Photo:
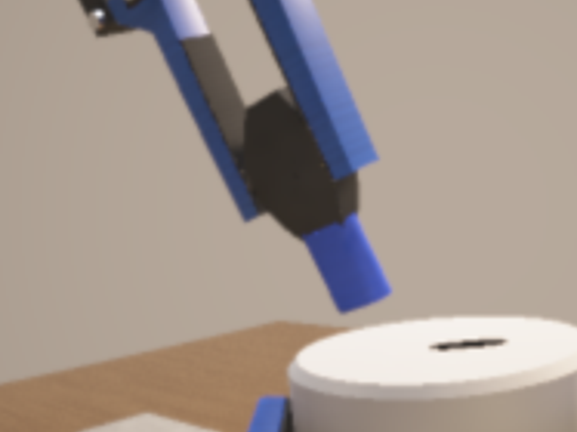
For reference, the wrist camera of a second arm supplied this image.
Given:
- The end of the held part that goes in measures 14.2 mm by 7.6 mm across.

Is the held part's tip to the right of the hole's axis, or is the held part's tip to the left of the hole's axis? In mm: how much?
Left, 19.8 mm

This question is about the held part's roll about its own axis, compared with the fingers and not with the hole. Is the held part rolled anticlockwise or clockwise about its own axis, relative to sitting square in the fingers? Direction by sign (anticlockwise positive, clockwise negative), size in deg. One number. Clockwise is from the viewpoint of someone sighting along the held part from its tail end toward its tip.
0

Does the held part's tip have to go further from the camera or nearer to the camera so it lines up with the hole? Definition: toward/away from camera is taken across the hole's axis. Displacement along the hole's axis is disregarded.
Nearer

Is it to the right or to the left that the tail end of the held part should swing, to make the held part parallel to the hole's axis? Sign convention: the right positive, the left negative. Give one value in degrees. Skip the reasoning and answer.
21

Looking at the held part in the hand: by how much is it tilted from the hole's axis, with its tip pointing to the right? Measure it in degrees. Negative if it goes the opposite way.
21

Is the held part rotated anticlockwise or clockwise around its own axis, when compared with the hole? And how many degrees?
Clockwise, 34°

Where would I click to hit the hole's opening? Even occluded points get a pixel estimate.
(468, 344)

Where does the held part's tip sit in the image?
(365, 303)

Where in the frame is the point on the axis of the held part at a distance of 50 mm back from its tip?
(267, 97)

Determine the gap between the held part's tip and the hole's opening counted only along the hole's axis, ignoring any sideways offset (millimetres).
4.3 mm

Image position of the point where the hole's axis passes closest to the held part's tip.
(466, 321)

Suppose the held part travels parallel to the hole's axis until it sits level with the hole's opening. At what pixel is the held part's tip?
(367, 322)
